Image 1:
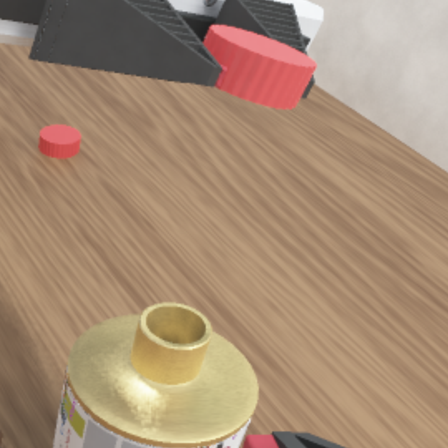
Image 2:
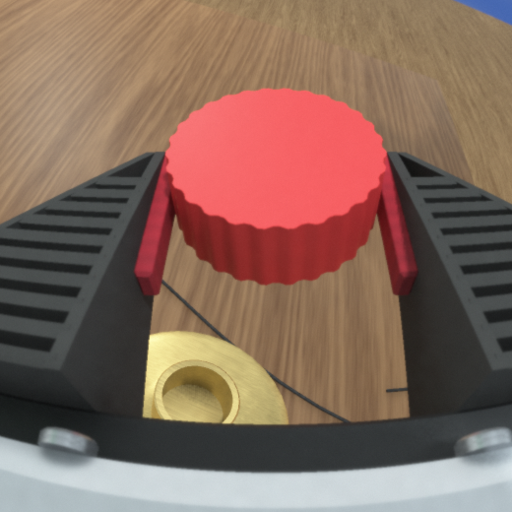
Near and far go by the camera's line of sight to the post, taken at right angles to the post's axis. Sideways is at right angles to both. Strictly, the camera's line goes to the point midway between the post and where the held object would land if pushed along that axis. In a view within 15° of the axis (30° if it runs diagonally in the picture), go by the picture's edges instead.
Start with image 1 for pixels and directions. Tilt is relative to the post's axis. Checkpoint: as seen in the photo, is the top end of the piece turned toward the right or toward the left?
right

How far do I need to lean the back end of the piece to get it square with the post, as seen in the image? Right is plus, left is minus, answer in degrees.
-10°

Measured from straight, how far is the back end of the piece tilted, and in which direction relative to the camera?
12°, away from the camera
